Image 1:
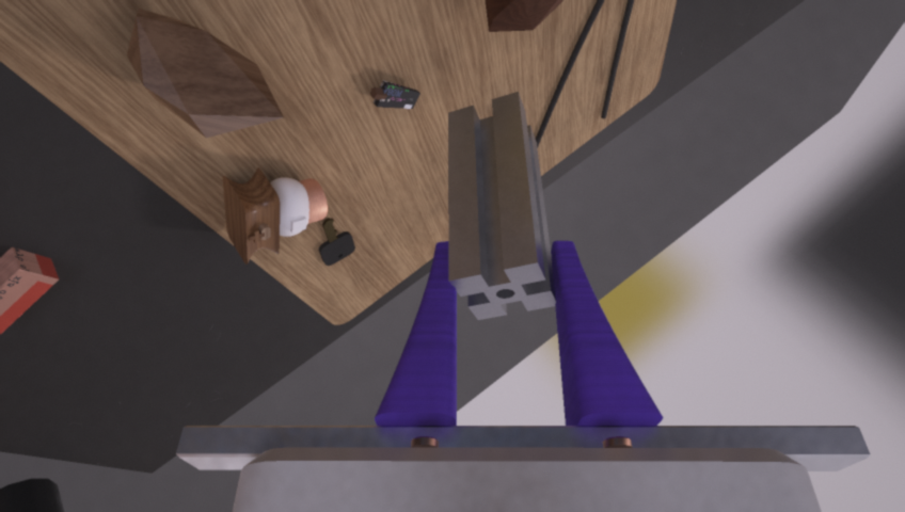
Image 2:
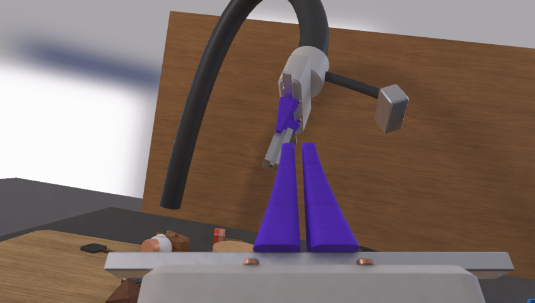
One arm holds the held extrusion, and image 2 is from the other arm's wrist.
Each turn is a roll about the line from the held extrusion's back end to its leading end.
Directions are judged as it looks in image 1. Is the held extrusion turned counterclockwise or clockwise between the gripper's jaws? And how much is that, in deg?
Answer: 20 degrees counterclockwise
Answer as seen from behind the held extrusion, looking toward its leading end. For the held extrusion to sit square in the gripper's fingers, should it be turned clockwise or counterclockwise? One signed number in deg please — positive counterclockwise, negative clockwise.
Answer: -20
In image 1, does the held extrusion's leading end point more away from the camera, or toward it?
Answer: away
